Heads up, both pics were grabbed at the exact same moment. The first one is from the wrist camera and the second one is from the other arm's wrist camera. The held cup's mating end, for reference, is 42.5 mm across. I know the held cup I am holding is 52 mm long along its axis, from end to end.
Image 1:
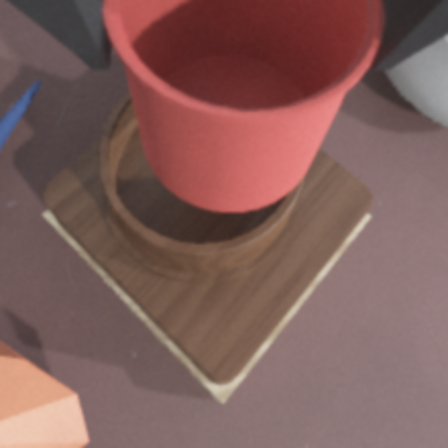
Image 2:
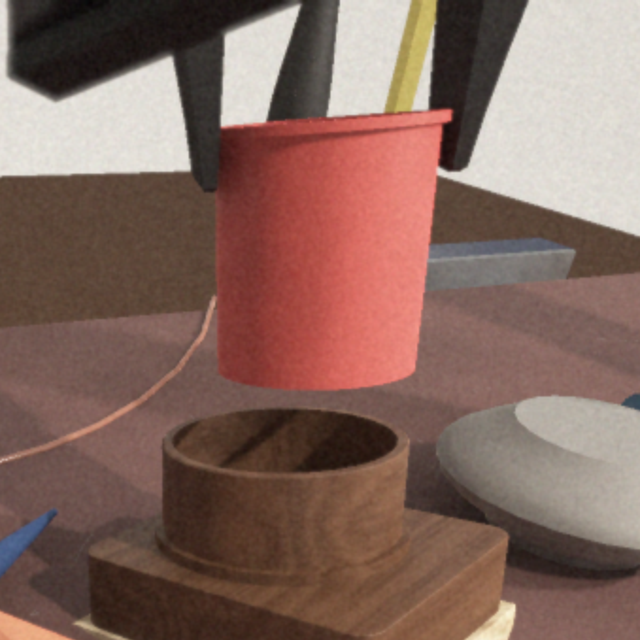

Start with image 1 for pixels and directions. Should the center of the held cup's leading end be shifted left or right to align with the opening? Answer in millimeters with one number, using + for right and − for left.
-6.2
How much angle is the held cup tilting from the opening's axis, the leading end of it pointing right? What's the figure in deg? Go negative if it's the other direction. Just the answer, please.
0
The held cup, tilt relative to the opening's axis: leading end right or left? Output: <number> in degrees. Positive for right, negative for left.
0
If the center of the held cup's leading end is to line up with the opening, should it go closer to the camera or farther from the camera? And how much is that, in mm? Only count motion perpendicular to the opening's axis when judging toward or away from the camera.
Farther, 1.2 mm
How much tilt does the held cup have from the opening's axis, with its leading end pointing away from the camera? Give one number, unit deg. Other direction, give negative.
-1
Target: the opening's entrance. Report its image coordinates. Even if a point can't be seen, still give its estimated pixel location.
(203, 148)
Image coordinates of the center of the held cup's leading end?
(229, 126)
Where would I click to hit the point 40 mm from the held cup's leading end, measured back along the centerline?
(241, 31)
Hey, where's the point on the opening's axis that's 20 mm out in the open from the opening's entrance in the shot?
(204, 114)
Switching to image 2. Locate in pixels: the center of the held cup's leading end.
(313, 367)
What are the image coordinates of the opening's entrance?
(281, 438)
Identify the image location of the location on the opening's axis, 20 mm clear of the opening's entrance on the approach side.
(284, 353)
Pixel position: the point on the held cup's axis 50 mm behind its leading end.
(325, 127)
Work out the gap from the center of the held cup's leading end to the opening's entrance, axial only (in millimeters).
16.7 mm
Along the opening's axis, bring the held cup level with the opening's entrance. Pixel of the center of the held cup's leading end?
(310, 438)
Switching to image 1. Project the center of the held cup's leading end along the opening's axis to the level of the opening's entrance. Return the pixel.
(226, 153)
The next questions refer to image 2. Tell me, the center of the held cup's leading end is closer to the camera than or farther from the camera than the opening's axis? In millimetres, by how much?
Closer, 0.1 mm
